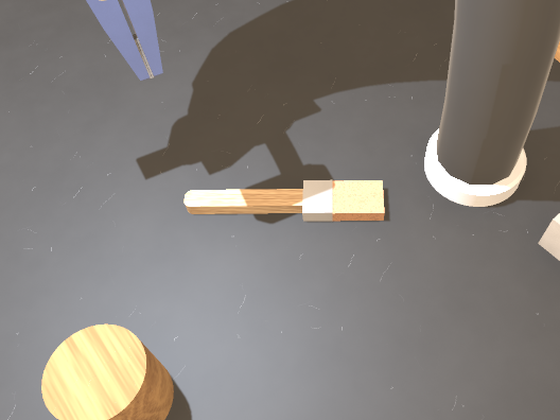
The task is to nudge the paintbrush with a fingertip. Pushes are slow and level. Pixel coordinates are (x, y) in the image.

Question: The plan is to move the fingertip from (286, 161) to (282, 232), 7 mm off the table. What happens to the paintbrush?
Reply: It slides, and turns counterclockwise by about 35° (seen from above).
